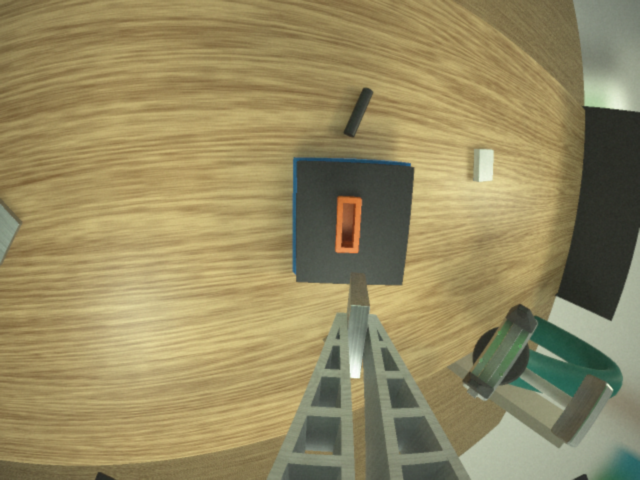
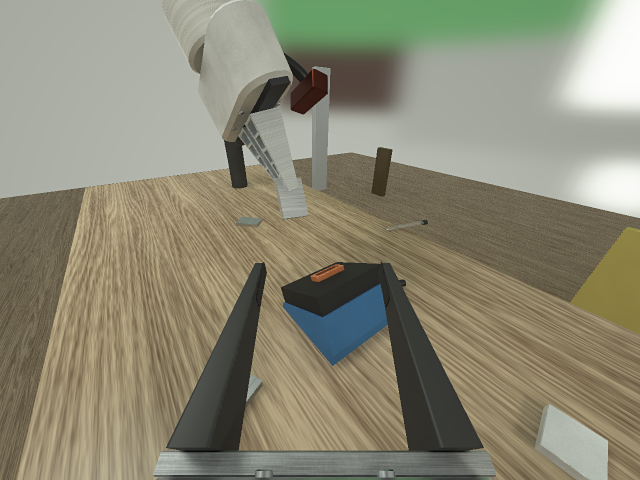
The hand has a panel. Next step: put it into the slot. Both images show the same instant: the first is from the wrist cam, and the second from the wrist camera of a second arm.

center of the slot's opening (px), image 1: (348, 225)
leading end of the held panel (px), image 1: (354, 301)
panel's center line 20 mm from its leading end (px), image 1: (355, 317)
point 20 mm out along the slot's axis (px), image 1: (350, 233)
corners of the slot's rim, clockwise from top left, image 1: (343, 202), (356, 203), (353, 248), (341, 247)
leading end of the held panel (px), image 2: (295, 217)
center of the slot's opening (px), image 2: (327, 270)
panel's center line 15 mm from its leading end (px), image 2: (292, 204)
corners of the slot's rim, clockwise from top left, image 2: (314, 275), (335, 265), (339, 265), (318, 275)
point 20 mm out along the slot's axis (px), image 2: (322, 254)
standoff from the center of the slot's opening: 69.8 mm
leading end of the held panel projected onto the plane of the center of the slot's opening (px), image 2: (312, 277)
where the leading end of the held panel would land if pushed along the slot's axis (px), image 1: (347, 254)

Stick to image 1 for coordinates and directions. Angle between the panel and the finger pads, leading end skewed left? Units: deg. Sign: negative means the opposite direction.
-4

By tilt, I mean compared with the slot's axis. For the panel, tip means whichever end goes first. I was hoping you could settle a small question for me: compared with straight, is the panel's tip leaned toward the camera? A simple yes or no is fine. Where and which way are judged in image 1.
No

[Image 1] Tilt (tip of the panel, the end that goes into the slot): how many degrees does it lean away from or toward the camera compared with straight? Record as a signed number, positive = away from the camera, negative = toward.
9°

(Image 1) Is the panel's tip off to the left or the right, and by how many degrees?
The right, 2°

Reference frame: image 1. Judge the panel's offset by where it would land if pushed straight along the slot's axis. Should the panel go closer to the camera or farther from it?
Closer

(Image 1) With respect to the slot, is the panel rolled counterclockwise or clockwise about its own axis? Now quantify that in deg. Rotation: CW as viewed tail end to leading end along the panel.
2 deg clockwise

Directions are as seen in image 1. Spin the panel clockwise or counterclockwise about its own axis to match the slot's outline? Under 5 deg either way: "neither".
neither

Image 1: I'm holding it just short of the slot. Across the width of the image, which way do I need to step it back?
To the right.

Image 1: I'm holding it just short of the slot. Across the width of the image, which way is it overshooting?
To the left.
